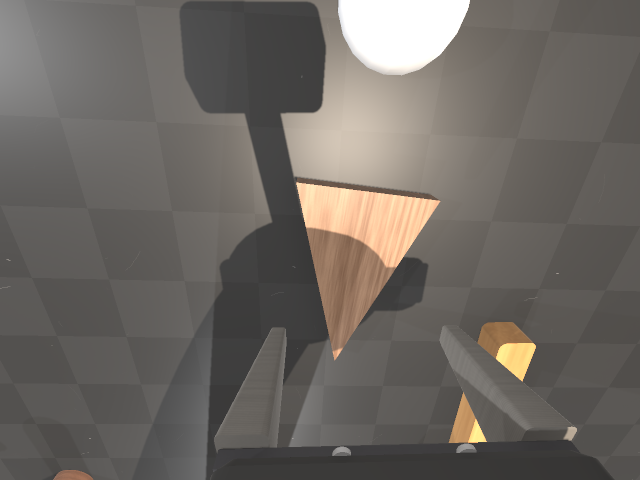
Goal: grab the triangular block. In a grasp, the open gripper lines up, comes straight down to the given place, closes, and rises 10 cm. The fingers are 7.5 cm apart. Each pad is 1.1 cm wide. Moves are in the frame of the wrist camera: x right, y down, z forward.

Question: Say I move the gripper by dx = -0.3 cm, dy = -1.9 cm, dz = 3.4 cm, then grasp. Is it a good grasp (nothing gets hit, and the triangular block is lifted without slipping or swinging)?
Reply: Yes

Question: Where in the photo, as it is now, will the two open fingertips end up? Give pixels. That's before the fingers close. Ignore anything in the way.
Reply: (287, 284) and (411, 283)

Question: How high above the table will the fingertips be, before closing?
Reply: 0.7 cm
